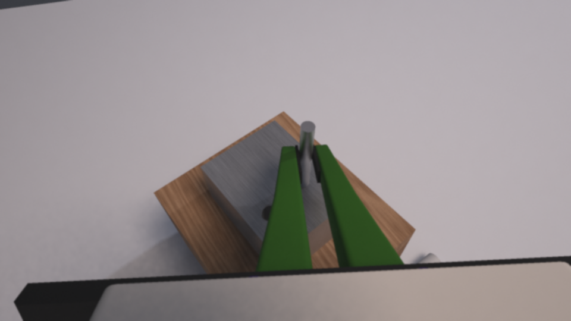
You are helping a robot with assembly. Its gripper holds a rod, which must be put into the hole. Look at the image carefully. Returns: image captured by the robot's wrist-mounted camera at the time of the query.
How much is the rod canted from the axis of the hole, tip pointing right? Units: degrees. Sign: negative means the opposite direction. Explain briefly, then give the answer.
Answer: Tip at (303,181)
30 mm back along its center line: (306,140)
If it were straight, that would be at (303,140)
The difference has a component of 3.5 px right
At about 2.6 px/mm, that's 3.5 / 2.6 = 1.3 mm
Its top leans asin(1.3 / 30) = 2° that way, so its tip points left
Answer: -2

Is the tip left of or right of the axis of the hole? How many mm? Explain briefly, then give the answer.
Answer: Tip at (303,181), hole at (270,212)
Gap along the axis ≈ 0.3 mm
Pushed straight in, it lands at (303,182)
Its miss has a component of 34.7 px right
Scale that way ≈ 2.28 px/mm
Offset = 34.7 / 2.28 = 15.2 mm
Answer: 15.2 mm right

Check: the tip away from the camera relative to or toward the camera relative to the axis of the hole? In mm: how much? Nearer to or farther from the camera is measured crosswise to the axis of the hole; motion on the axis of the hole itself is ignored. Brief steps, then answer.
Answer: Tip at (303,181), hole at (270,212)
Gap along the axis ≈ 0.3 mm
Pushed straight in, it lands at (303,182)
Its miss has a component of 28.2 px away from the camera
Scale that way ≈ 1.99 px/mm
Offset = 28.2 / 1.99 = 14.2 mm
Answer: 14.2 mm away

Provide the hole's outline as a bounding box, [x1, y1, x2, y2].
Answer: [261, 205, 278, 220]

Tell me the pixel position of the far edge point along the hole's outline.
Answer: (270,205)

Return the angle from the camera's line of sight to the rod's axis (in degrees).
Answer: 32

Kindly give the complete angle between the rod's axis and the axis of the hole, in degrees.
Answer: 3
